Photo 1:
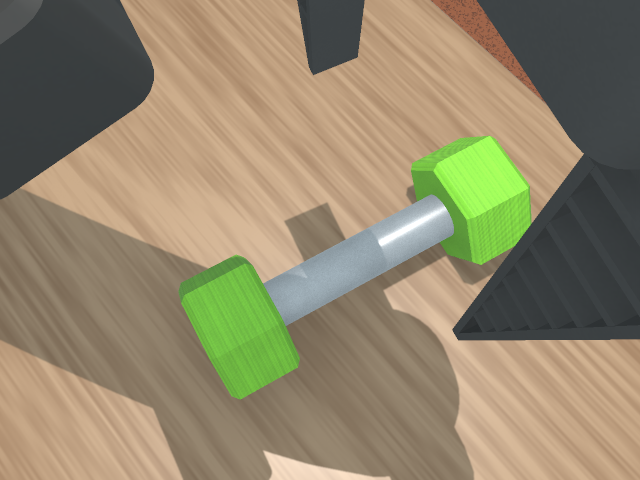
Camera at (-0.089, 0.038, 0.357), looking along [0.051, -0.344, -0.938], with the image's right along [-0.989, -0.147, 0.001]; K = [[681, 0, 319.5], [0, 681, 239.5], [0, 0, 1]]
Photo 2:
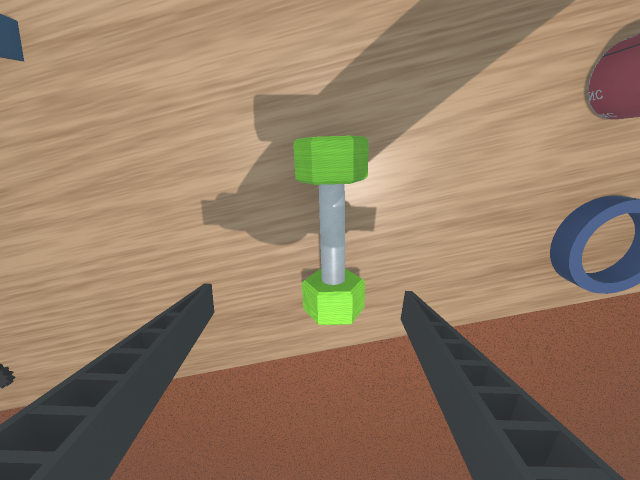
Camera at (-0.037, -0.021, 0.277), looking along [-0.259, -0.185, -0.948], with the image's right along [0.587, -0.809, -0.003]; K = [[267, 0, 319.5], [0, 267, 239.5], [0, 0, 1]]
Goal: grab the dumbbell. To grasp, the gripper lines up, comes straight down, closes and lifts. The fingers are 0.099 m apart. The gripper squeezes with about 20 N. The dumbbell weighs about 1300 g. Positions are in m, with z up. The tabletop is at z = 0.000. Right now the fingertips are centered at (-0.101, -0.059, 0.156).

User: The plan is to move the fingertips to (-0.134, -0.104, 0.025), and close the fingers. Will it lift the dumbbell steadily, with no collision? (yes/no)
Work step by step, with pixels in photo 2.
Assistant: Open fingertips: (283, 276) and (377, 280)
Their height above the table: 0.025 m
Way in: clear.
The fingers overlap it by 0.033 m from their tips.
Width at the pads: 0.065 m
Once gripped, the pads press on it head-on.
Weight: about 1300 g
Center of mass: (332, 233), 0.051 m horizontally from the middle of where it's gripped
That's more twist than the pads can resist.
Answer: no

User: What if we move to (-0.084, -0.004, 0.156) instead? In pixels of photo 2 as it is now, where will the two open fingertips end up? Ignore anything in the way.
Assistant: (126, 210) and (339, 219)

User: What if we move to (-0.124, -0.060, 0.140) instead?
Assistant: (204, 313) and (370, 319)
